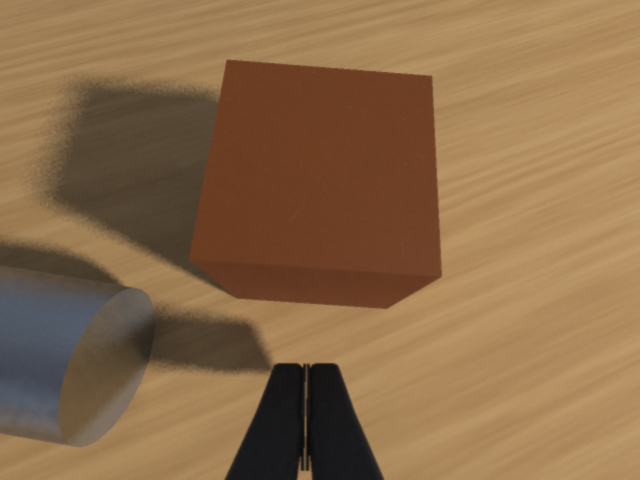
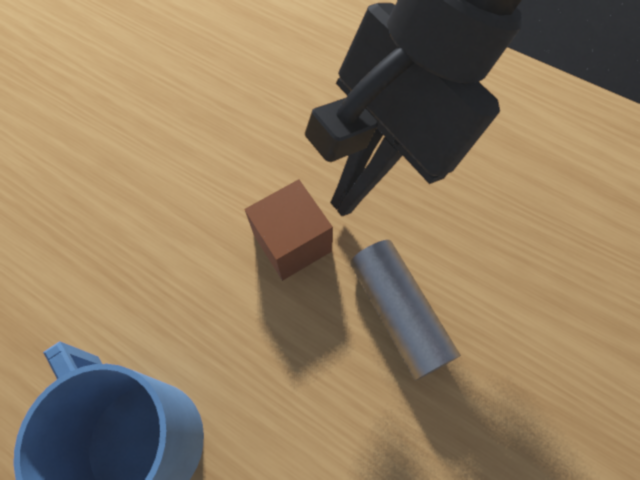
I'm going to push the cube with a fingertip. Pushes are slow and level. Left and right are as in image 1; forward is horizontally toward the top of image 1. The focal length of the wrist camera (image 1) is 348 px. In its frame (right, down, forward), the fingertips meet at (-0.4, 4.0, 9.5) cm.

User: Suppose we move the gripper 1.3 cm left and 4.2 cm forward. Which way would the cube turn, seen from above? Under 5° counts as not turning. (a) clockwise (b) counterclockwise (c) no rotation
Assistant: a

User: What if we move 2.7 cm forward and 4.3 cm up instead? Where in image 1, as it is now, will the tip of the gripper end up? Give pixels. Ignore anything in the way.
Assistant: (307, 242)
